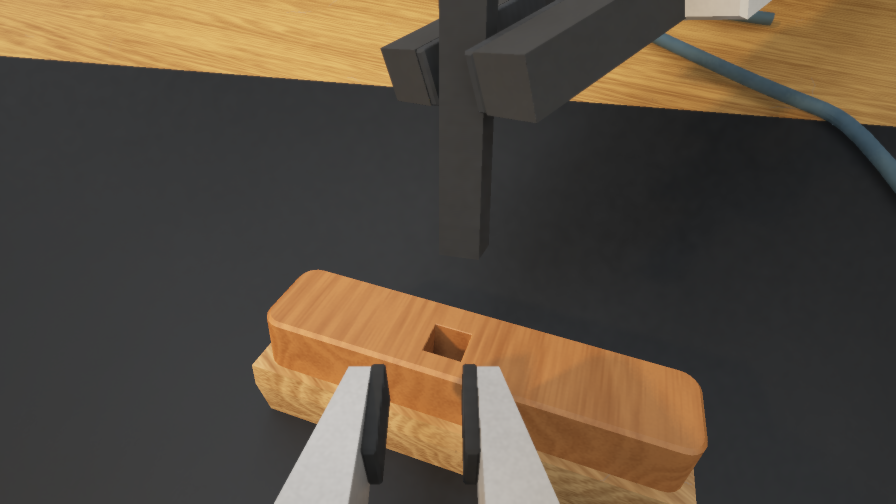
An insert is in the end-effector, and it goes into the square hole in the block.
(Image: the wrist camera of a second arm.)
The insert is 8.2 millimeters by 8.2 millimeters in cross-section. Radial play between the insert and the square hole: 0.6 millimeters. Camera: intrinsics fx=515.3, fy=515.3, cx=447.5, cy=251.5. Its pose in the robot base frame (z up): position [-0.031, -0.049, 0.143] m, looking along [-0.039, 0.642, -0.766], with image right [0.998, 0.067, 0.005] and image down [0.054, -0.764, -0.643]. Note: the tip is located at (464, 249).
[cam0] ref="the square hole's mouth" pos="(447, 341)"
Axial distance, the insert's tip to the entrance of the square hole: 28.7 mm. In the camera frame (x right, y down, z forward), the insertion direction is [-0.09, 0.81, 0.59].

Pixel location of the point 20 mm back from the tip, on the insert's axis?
(466, 152)
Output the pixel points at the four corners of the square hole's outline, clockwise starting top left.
(435, 324), (471, 334), (460, 361), (422, 349)
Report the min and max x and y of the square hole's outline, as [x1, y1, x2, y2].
[422, 324, 471, 361]
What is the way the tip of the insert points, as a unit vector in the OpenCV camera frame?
[-0.01, 0.92, 0.39]
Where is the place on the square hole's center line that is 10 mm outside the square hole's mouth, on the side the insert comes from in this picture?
(451, 311)
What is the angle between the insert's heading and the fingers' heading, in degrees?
70
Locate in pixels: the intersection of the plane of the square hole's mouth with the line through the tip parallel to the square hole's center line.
(451, 347)
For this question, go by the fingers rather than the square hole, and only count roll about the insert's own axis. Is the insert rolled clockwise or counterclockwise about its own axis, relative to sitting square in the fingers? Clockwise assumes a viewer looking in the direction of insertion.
counterclockwise
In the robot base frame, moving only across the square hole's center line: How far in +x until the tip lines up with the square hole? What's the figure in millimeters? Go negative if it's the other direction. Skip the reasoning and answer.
-1.1
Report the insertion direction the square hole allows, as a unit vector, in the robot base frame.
[-0.06, -0.25, -0.97]
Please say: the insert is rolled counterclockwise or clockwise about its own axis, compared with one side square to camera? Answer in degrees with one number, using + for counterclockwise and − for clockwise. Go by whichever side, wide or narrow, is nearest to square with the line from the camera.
-16
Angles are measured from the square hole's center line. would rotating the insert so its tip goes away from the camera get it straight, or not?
yes
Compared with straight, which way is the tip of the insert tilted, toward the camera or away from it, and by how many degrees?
Toward the camera, 13°
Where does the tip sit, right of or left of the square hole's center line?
right
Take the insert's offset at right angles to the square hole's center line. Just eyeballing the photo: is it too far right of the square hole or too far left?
It's too far right.
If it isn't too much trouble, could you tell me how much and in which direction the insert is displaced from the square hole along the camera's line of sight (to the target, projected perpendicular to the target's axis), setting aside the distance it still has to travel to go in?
1.6 mm toward the camera
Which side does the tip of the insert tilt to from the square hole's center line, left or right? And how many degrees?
6 deg right
